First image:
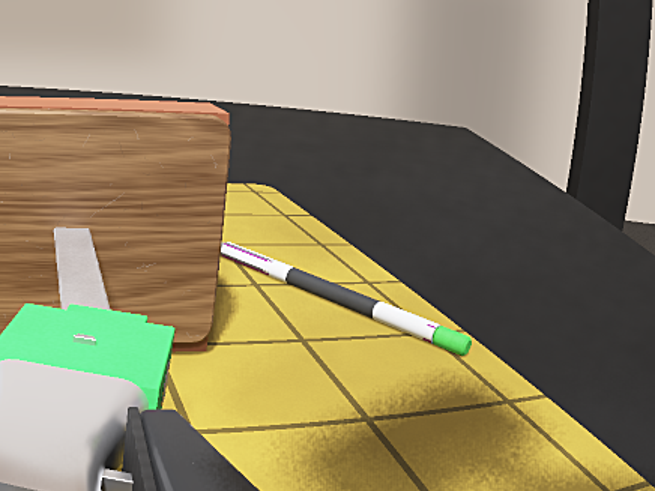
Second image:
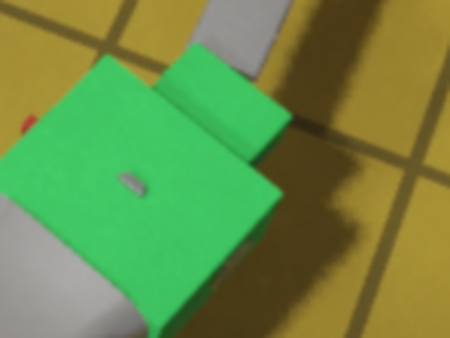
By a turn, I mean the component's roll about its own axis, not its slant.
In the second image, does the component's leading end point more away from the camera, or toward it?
away

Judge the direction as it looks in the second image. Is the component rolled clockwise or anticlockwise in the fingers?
clockwise
